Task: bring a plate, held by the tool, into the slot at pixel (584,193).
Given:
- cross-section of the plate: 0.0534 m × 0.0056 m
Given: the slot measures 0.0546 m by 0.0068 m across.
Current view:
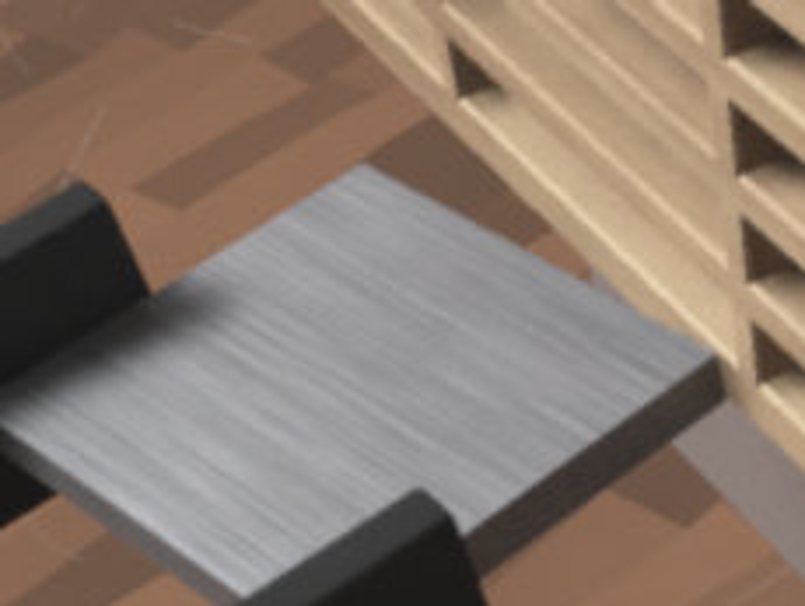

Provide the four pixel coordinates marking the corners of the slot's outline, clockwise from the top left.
(448, 41), (728, 301), (734, 361), (459, 99)
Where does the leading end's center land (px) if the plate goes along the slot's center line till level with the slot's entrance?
(589, 253)
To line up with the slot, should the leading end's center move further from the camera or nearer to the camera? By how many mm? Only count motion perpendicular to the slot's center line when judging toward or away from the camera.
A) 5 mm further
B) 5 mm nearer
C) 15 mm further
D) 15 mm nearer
B
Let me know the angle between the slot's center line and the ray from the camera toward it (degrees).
69.8
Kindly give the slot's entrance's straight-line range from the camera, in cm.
25.3 cm
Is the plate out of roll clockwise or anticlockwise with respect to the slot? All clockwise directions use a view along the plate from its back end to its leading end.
Anticlockwise
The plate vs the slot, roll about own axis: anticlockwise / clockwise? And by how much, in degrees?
2.4° anticlockwise
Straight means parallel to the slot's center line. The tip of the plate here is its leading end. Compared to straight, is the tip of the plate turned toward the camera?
No
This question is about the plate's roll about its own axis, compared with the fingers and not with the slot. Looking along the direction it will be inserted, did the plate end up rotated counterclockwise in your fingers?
Yes
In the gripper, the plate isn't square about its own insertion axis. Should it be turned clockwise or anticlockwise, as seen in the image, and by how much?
clockwise, 2.0°
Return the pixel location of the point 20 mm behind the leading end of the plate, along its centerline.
(381, 380)
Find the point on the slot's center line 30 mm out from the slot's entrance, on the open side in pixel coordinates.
(303, 307)
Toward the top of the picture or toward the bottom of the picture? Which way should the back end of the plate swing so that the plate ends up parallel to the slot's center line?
Up
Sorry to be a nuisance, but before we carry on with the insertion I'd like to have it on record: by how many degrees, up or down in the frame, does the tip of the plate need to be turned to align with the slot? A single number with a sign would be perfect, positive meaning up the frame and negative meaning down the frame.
-9.6°
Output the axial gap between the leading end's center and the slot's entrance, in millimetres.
6
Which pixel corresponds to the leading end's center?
(537, 275)
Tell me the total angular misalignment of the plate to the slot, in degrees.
12.7
